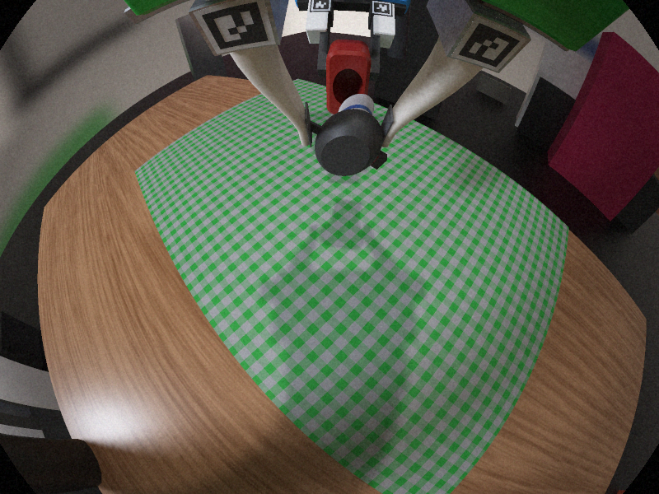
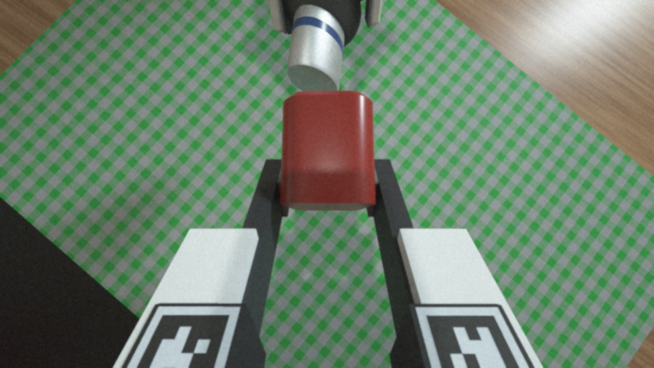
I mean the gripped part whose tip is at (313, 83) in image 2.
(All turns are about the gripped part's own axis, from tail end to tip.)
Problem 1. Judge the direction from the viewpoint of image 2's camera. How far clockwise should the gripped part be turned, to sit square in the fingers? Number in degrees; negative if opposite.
27

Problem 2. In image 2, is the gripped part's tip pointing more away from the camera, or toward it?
toward

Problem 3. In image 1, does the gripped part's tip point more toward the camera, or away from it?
away
